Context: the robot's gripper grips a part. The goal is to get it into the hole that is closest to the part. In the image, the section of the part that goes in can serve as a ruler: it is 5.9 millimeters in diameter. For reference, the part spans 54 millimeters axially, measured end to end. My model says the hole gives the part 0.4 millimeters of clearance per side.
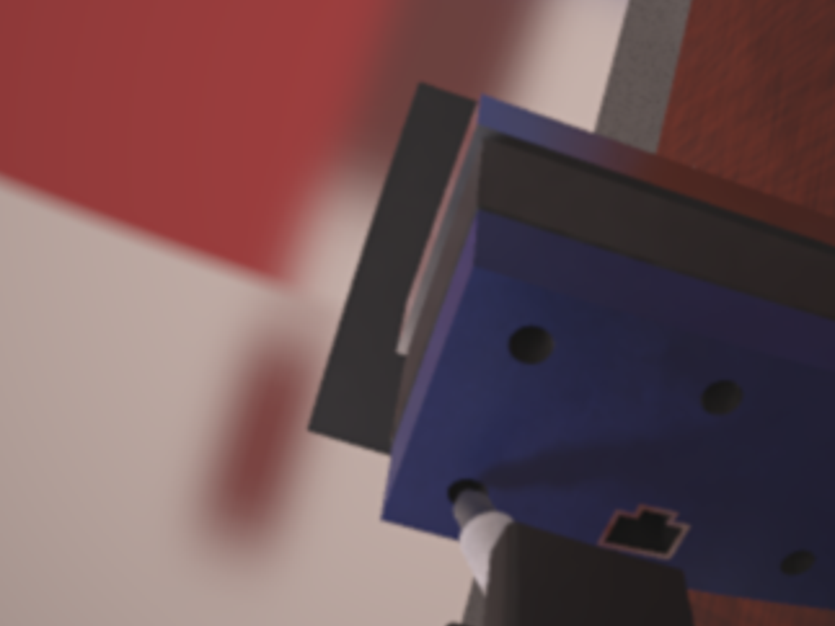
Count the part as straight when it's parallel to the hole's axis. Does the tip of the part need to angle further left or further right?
Further right
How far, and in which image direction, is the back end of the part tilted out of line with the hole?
18° to the right
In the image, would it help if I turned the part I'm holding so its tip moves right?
Yes
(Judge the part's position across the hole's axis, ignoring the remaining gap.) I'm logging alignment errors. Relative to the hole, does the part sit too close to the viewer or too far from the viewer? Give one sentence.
It sits too close to the viewer.
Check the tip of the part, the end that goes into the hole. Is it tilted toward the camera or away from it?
Away from it
